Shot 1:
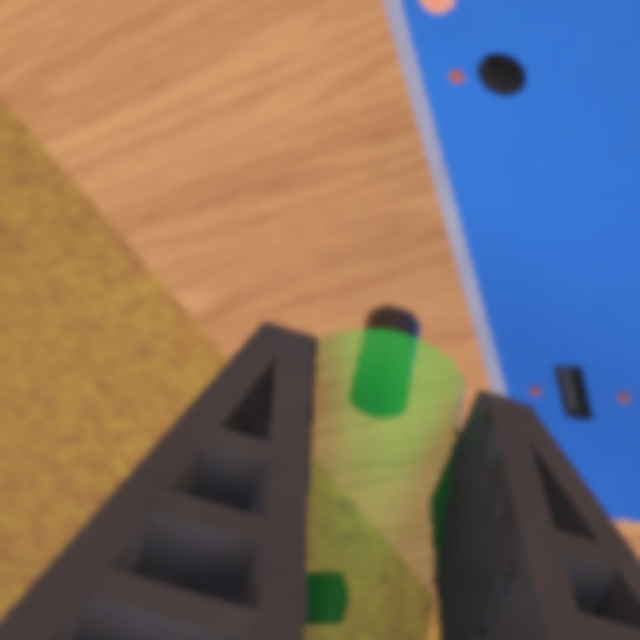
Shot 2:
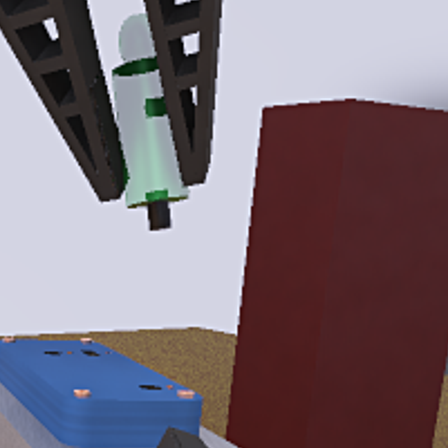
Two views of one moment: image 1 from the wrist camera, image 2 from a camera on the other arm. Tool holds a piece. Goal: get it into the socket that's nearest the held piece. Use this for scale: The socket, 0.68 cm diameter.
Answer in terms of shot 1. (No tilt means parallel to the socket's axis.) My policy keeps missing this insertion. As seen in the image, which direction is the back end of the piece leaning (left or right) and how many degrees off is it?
Right, 12 degrees

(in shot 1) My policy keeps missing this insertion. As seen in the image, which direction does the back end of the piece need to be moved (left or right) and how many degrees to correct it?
Left, 12 degrees

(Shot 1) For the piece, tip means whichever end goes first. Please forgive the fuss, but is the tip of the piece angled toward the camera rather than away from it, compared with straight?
Yes

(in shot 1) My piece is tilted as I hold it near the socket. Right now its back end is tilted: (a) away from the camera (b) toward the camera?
a

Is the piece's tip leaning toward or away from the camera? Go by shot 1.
It's leaning toward the camera.

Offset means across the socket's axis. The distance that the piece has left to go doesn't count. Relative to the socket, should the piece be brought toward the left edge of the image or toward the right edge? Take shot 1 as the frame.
It should be brought toward the left edge.
